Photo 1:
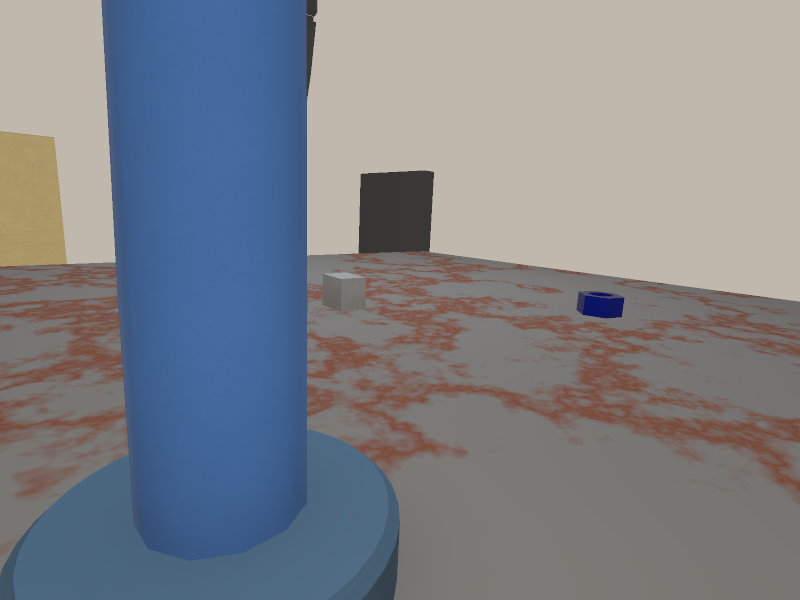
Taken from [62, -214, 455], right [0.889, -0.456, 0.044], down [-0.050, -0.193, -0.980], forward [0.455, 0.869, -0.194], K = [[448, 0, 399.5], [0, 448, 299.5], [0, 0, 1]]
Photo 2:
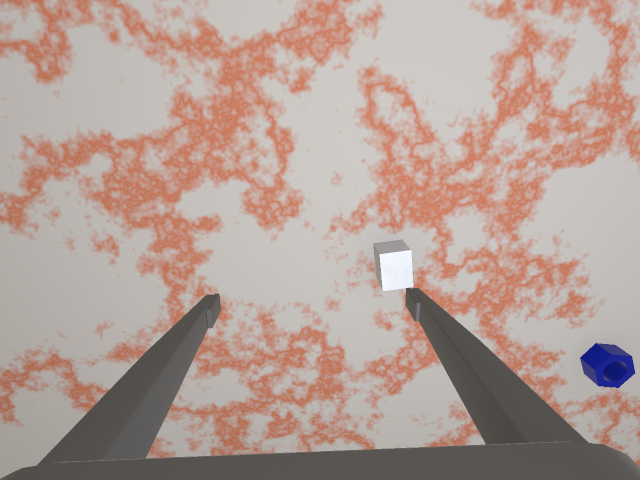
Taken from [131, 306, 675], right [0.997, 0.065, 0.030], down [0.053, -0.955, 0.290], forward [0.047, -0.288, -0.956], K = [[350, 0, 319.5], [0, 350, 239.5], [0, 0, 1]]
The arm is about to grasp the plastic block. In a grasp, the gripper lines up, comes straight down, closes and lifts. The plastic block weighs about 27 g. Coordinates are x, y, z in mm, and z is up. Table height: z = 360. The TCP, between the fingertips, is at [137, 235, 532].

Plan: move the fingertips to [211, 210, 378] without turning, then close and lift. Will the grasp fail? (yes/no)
no

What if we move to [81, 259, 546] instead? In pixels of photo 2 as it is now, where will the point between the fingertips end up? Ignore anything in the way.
[170, 252]

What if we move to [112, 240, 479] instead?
[269, 248]

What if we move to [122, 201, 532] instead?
[278, 363]

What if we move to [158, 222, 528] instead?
[354, 322]

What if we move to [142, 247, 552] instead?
[328, 296]

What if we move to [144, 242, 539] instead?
[331, 292]

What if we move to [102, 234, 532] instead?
[234, 298]

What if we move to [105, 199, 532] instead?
[240, 364]
